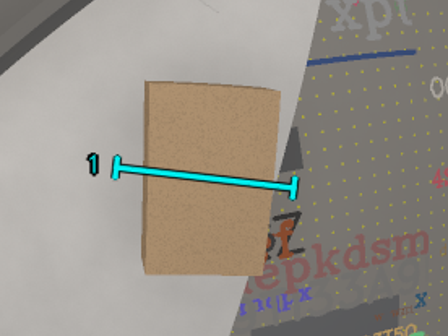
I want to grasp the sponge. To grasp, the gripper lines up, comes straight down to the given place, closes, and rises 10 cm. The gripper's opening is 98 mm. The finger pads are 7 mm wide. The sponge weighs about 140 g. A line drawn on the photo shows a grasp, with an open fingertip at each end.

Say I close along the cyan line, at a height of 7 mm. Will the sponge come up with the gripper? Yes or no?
No
